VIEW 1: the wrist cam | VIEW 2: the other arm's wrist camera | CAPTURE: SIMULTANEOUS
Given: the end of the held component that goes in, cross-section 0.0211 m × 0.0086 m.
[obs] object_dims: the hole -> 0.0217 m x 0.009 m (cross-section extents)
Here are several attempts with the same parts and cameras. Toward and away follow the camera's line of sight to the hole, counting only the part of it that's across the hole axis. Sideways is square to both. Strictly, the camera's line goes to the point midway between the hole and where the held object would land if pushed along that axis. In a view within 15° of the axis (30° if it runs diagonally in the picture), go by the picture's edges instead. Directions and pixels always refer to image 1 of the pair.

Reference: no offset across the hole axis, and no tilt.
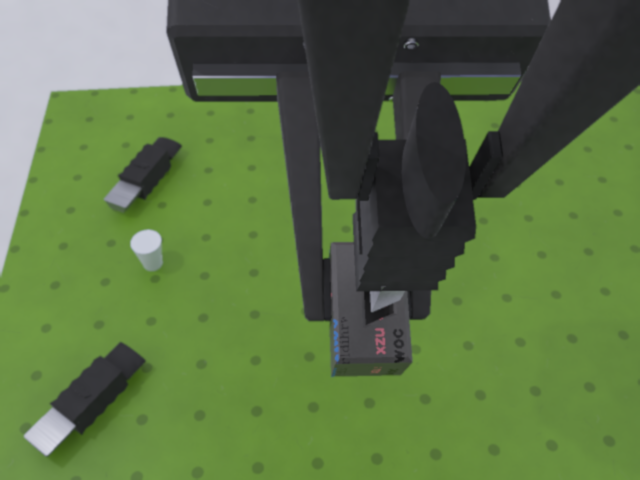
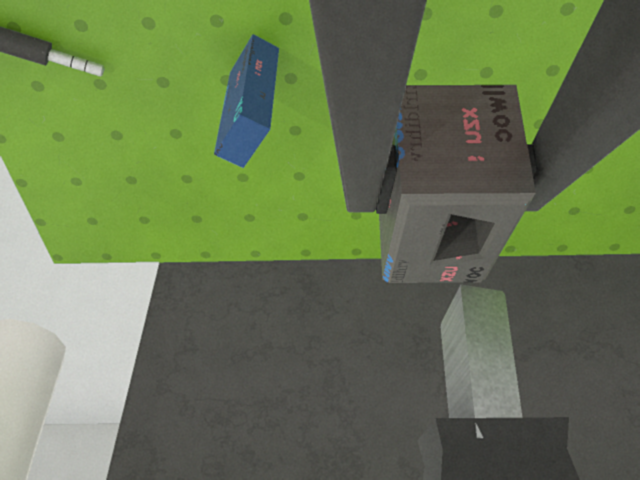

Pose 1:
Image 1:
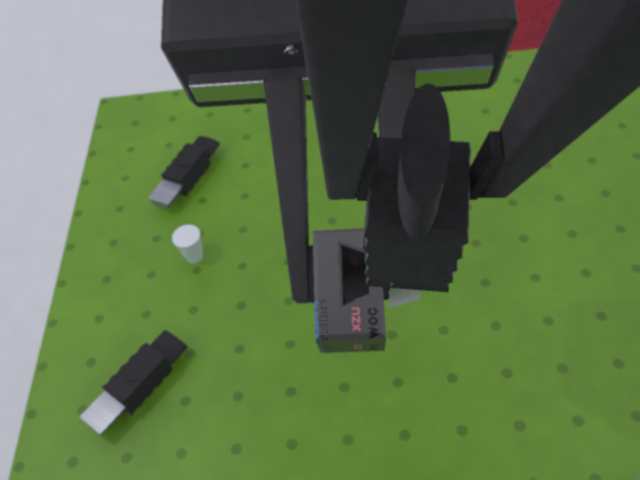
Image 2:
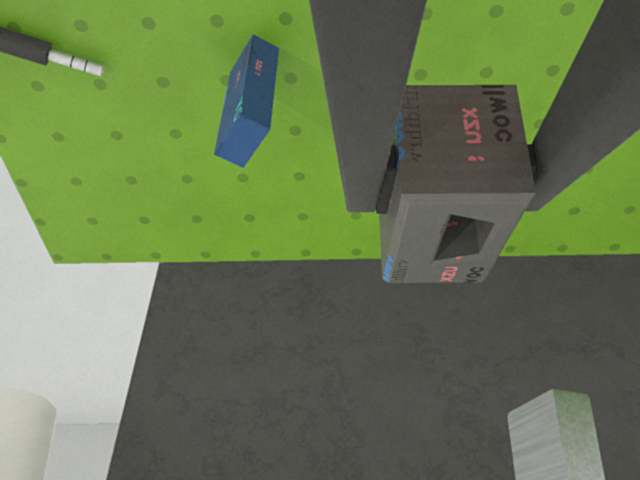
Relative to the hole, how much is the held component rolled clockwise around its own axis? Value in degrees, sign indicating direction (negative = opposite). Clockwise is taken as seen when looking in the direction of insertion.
7
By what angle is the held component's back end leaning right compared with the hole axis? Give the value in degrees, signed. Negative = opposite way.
0
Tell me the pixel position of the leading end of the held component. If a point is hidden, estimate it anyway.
(405, 275)
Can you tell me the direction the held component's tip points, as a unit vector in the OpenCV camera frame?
[0.08, 0.35, 0.93]

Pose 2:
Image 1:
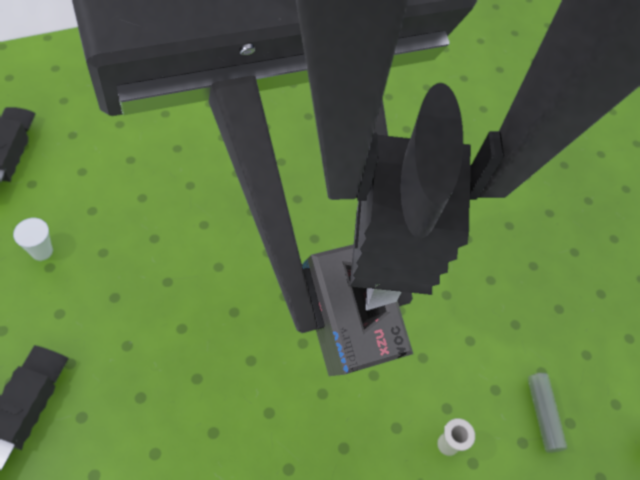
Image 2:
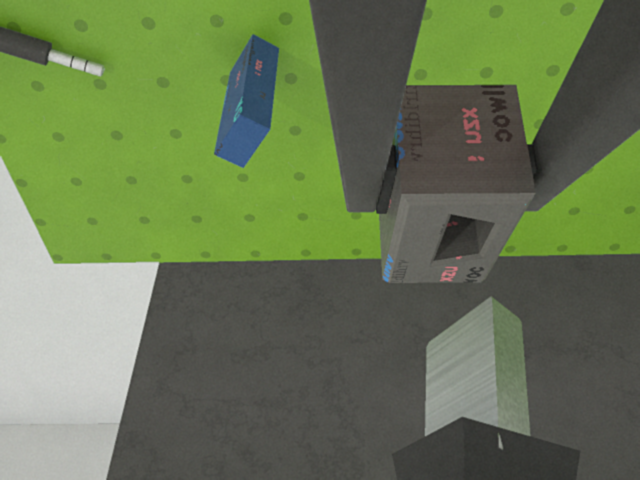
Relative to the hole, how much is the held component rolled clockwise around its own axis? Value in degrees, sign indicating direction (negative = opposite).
23
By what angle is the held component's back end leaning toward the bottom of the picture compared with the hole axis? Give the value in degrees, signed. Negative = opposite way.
-11
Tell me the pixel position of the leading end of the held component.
(382, 277)
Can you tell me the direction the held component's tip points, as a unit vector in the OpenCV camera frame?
[-0.03, 0.36, 0.93]
